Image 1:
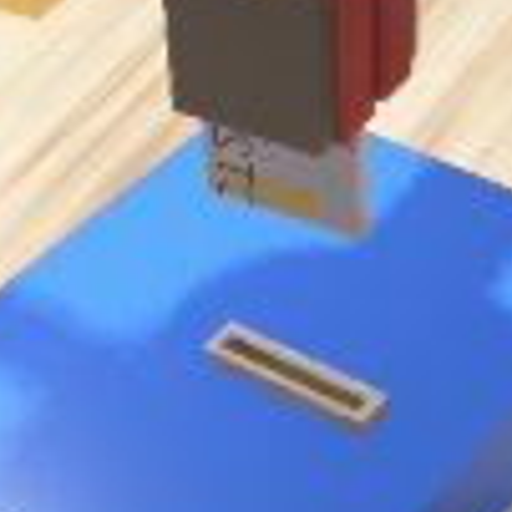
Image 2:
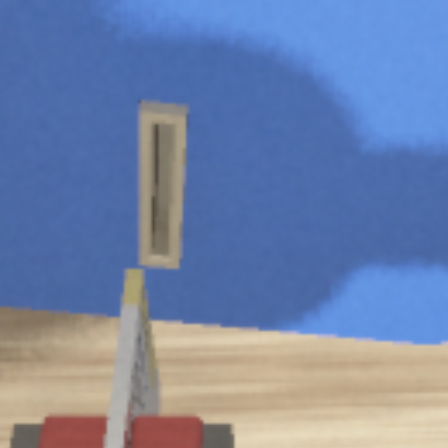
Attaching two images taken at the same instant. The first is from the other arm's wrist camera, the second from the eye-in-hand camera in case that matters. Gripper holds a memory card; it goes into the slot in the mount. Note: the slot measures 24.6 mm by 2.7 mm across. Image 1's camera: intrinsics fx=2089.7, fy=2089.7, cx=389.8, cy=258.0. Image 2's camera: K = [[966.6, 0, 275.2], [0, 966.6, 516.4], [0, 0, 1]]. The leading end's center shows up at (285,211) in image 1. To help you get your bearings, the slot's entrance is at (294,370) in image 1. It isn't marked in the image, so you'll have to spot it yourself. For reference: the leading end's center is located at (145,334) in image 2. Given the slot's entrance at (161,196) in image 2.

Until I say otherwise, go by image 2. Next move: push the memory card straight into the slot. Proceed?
Not yet. Roll the memory card 7° clockwise, as seen from its tail end. Then slide it straight in.
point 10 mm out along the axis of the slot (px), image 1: (291,319)
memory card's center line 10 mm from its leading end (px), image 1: (282,153)
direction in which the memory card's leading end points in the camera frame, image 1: [0.00, 0.77, 0.64]
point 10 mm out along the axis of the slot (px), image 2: (156,239)
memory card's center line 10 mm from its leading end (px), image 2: (139,389)
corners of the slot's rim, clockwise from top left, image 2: (153,125), (172,127), (167,258), (151,257)
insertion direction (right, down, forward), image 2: [0.01, -0.83, 0.56]
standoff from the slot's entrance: 29.6 mm
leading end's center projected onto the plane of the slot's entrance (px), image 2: (160,197)
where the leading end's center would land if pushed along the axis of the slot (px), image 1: (294,371)
